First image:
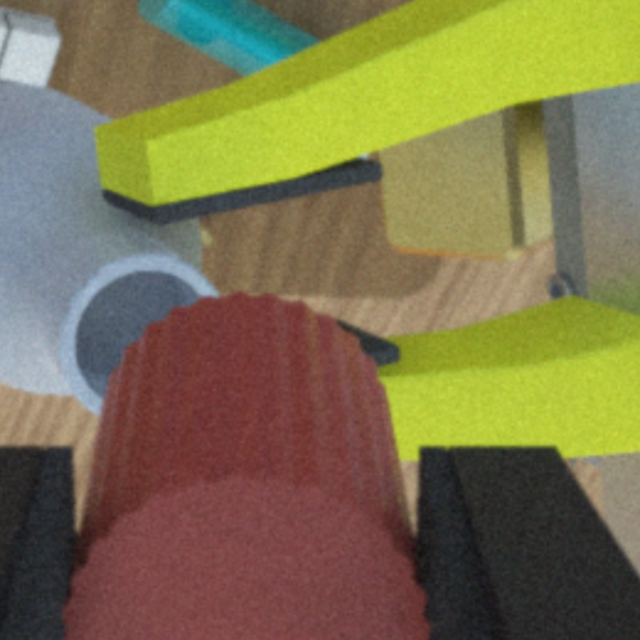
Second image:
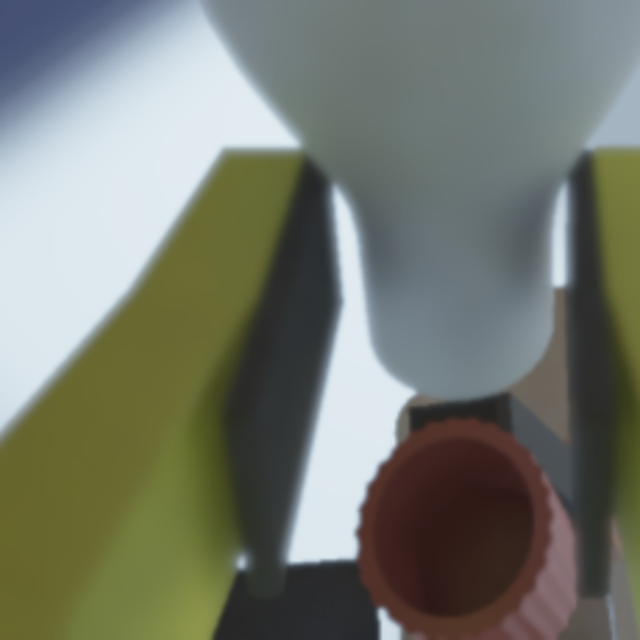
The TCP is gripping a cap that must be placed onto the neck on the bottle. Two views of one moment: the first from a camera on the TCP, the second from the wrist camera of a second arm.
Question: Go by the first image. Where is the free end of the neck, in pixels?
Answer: [145, 340]

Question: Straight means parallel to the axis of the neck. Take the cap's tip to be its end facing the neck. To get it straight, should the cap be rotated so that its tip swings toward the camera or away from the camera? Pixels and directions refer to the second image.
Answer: Away from the camera

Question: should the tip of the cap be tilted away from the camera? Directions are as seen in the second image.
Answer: yes

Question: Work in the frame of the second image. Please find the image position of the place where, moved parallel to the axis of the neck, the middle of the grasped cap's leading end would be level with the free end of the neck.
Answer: [439, 322]

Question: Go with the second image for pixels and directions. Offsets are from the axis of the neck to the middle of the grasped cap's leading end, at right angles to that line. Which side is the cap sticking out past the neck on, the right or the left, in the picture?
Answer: left

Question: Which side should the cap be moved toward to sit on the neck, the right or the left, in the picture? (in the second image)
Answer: right

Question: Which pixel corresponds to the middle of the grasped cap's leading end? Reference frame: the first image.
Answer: [245, 424]

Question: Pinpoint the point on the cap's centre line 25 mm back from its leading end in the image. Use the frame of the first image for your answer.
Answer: [245, 636]

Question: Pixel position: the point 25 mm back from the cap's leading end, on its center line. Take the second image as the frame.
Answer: [494, 569]

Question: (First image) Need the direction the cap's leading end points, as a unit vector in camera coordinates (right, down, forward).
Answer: [0.00, -0.28, 0.96]

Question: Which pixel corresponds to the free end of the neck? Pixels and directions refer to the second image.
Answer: [460, 321]

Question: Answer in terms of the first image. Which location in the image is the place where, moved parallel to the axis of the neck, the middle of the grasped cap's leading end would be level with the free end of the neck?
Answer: [144, 321]

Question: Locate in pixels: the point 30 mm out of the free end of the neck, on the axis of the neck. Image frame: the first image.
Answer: [239, 441]

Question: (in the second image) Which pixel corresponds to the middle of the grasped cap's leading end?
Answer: [453, 523]

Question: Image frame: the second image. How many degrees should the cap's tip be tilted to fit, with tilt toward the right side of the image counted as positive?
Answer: 10.4°

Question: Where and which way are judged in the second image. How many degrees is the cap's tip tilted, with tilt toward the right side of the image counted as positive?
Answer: -10.4°

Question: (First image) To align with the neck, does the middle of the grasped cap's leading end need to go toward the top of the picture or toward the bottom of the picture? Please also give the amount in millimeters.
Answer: Down, 1.9 mm
